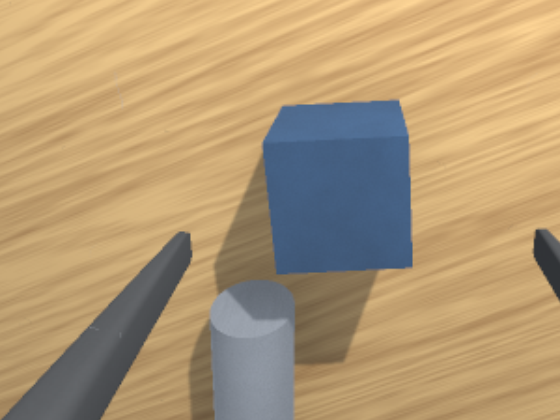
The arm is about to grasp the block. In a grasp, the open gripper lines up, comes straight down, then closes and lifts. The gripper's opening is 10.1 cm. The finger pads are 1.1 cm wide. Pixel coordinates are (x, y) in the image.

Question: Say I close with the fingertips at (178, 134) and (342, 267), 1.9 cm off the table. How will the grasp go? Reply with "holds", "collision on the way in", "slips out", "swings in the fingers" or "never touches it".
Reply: slips out
